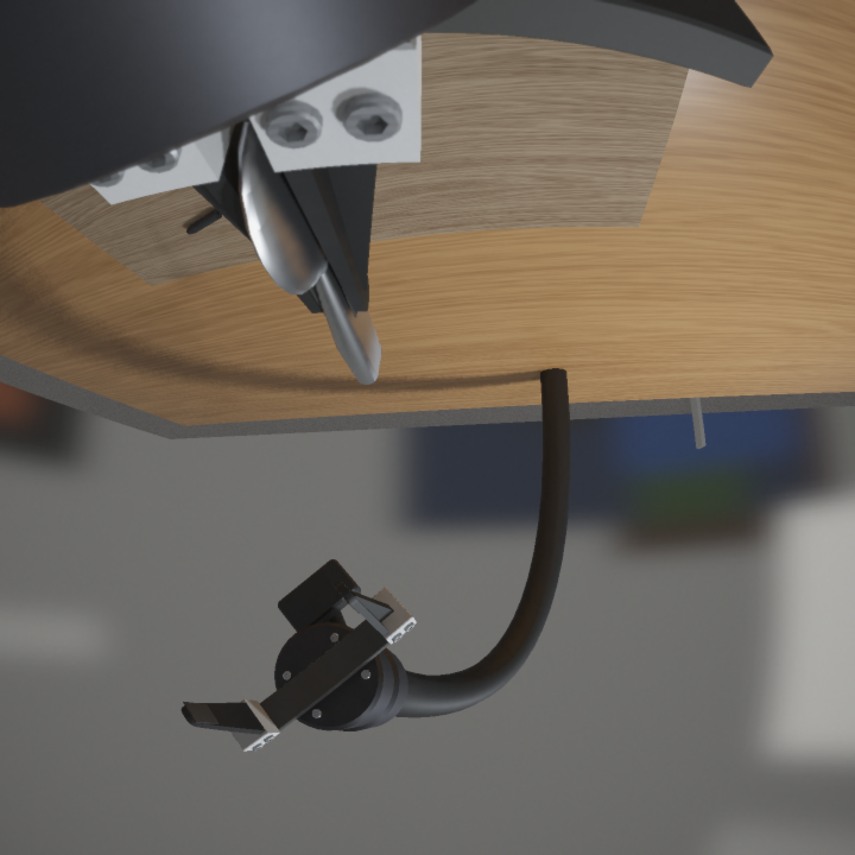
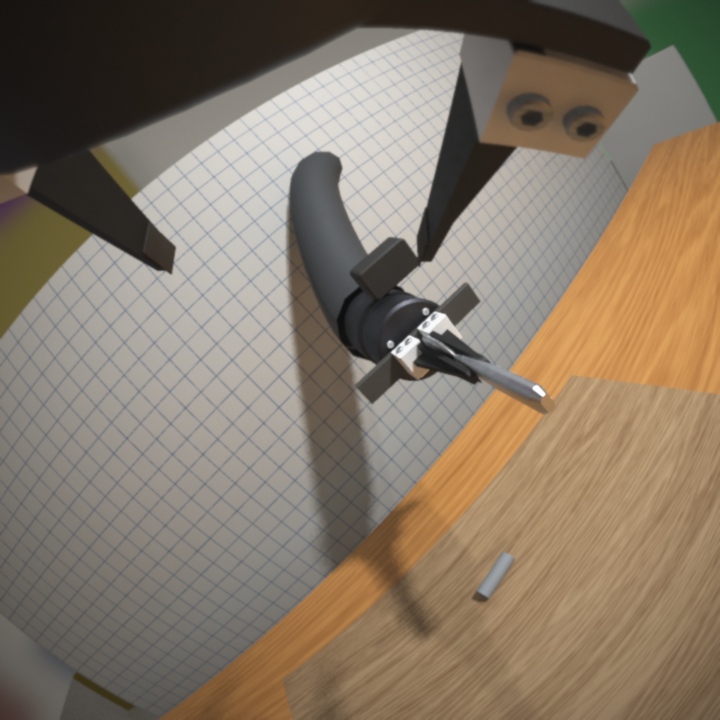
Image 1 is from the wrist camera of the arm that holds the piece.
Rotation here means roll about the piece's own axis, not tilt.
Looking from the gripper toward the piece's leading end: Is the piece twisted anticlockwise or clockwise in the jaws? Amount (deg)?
8° clockwise
